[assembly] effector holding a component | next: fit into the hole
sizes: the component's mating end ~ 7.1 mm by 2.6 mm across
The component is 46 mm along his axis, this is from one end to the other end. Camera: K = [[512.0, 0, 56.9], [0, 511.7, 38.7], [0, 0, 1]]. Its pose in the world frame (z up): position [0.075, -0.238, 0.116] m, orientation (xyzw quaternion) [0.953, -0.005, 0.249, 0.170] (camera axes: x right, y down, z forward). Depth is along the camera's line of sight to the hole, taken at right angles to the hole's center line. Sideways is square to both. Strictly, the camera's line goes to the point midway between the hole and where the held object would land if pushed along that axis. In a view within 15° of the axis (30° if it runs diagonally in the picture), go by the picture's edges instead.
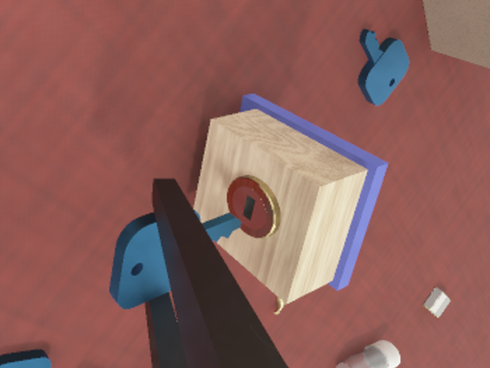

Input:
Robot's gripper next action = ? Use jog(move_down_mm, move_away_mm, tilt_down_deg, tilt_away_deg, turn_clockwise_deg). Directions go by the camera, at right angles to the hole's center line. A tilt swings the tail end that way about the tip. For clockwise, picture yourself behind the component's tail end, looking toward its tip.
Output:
jog(-2.6, 0.5, -1, 2, 0)
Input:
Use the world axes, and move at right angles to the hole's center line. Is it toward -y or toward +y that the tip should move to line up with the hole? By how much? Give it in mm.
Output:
1 mm +y
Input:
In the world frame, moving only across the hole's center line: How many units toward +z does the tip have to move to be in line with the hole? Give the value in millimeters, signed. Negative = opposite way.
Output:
-2
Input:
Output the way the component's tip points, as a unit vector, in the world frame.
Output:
[1.00, -0.01, -0.04]
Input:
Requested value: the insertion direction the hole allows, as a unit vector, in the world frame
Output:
[1.00, 0.00, 0.00]
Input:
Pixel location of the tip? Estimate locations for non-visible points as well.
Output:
[237, 222]
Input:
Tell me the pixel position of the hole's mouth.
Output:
[249, 207]
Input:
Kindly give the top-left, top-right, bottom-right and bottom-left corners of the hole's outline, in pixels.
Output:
[247, 194], [255, 200], [250, 221], [242, 214]
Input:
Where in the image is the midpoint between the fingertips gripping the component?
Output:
[157, 235]
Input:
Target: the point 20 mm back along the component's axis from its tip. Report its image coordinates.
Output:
[189, 241]
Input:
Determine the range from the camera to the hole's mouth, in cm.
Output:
17.9 cm
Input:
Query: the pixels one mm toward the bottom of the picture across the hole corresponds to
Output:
3.5
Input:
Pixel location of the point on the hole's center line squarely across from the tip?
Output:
[232, 213]
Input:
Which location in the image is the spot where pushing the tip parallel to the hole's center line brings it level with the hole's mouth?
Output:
[254, 215]
